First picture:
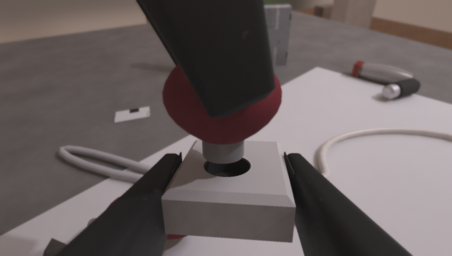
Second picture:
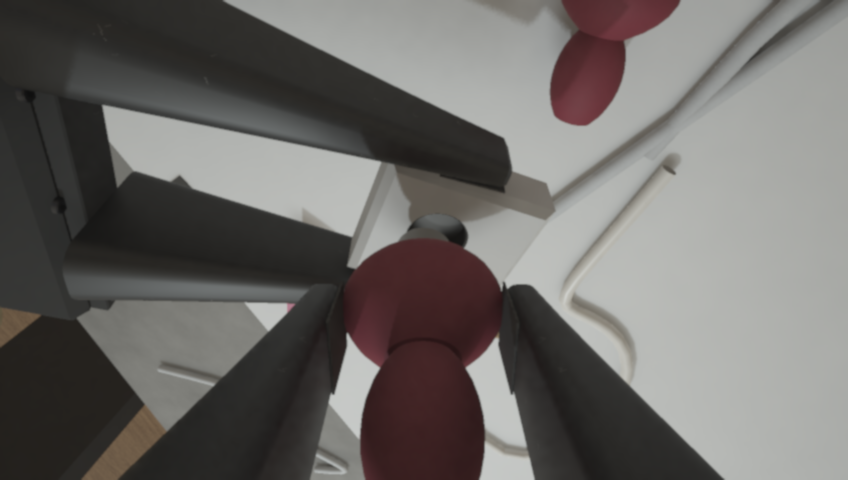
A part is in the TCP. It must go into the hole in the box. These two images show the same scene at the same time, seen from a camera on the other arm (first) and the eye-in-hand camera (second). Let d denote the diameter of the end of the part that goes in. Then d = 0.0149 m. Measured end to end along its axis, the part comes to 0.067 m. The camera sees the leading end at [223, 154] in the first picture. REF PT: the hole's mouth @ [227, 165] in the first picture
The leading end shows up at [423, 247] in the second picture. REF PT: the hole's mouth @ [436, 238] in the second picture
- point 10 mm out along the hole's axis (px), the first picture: [227, 140]
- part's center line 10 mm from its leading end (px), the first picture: [223, 128]
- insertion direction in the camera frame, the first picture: [0.00, 0.94, 0.33]
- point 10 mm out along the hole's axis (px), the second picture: [437, 262]
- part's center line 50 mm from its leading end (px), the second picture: [422, 421]
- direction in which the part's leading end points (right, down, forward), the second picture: [-0.01, -0.68, 0.73]
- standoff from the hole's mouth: 6.4 mm
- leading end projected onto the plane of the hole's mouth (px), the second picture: [423, 231]
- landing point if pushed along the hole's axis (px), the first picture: [223, 170]
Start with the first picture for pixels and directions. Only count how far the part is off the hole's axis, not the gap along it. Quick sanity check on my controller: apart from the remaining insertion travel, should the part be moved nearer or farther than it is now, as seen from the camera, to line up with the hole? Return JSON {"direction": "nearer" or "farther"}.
{"direction": "farther"}
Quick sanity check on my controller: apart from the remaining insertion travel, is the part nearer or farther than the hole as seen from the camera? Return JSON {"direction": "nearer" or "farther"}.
{"direction": "nearer"}
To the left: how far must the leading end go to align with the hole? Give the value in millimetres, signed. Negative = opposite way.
-1.4
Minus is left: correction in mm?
1.4 mm
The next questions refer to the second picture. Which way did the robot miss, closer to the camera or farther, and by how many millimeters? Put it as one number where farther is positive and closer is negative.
-2.5 mm
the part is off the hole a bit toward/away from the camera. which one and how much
toward, 2.5 mm
